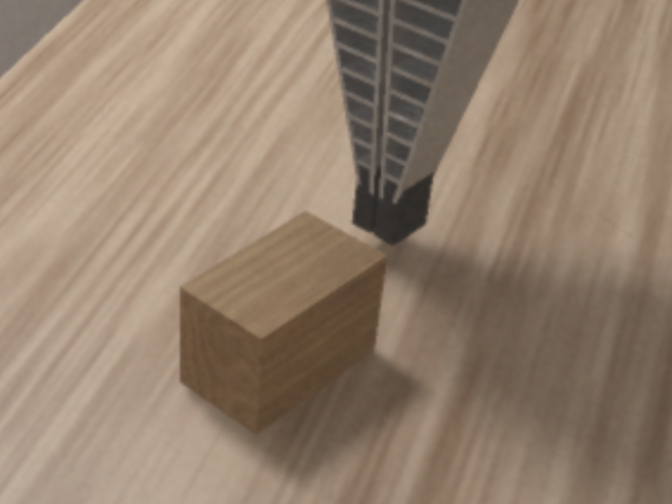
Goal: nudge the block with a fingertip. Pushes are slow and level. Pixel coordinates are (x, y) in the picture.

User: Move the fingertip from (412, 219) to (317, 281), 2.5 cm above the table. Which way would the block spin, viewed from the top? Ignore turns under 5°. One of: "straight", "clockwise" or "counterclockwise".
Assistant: straight
